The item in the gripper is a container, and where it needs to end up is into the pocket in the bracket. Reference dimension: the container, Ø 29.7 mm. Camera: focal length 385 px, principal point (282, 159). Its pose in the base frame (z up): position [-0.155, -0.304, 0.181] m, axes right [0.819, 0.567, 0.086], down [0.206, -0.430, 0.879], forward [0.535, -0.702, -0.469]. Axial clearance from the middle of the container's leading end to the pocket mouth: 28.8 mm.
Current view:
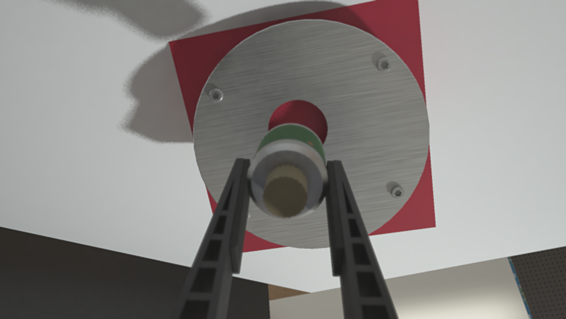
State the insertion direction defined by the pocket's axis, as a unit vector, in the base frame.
[0.50, -0.51, -0.70]

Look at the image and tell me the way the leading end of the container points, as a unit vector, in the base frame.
[0.50, -0.51, -0.70]

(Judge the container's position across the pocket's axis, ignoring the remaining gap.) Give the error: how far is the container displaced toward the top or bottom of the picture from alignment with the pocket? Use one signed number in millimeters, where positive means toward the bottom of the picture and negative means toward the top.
+4.9 mm

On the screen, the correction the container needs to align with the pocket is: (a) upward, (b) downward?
(a) upward

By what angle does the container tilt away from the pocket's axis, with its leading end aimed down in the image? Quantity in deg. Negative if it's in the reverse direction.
0

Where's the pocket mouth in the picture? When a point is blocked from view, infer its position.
(297, 129)

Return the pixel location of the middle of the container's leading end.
(291, 154)

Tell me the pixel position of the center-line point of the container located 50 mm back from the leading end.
(284, 197)

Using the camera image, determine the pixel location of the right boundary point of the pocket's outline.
(327, 130)

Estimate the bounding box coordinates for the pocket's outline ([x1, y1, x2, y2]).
[268, 99, 327, 158]

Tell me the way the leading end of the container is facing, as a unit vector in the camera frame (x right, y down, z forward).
[0.06, -0.29, 0.95]

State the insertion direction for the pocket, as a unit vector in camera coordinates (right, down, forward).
[0.06, -0.29, 0.95]

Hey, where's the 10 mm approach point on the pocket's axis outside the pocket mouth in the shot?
(297, 134)

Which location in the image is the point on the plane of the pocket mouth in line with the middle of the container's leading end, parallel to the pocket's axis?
(293, 138)

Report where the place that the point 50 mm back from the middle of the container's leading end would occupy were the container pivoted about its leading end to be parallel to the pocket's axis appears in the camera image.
(284, 197)
